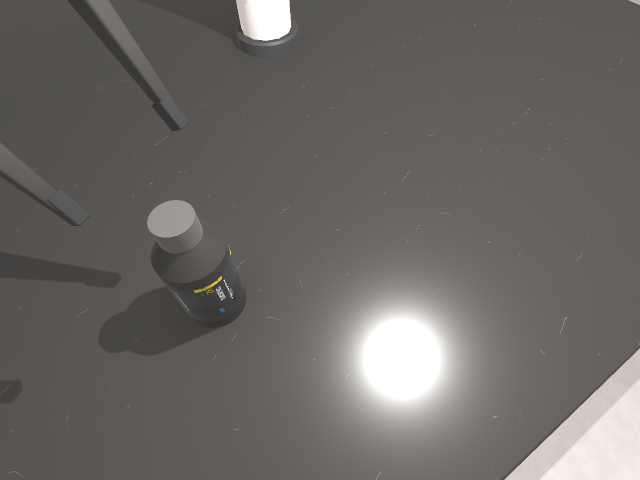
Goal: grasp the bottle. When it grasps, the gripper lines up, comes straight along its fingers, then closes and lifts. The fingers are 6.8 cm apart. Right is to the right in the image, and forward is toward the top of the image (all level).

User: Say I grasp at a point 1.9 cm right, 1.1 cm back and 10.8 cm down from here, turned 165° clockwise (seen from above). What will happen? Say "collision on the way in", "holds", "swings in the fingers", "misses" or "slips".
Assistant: holds
